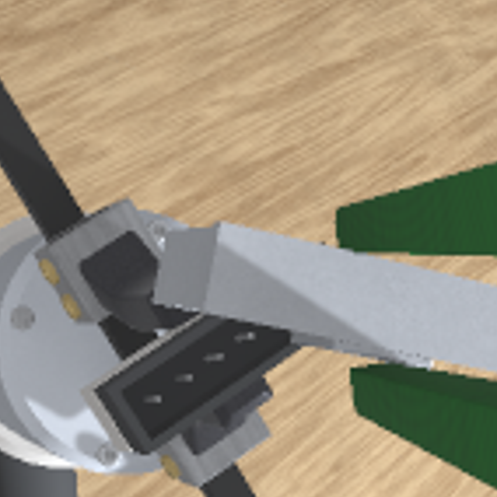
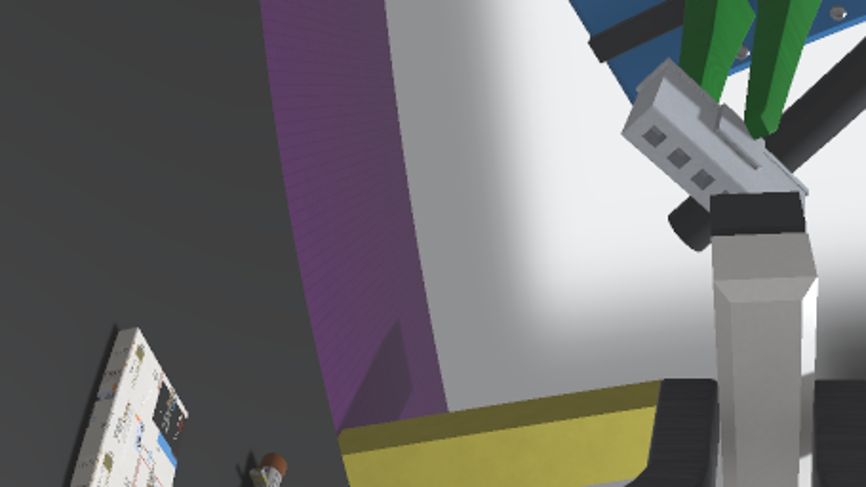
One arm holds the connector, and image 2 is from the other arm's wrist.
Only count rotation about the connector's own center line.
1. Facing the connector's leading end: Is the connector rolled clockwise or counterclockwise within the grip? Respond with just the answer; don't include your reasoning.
Counterclockwise

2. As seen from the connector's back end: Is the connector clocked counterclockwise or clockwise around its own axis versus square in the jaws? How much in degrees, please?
18 degrees clockwise

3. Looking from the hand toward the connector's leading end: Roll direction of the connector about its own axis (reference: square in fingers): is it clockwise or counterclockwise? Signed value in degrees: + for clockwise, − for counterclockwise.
18

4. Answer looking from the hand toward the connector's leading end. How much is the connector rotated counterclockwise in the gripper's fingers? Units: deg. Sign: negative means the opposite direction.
-18
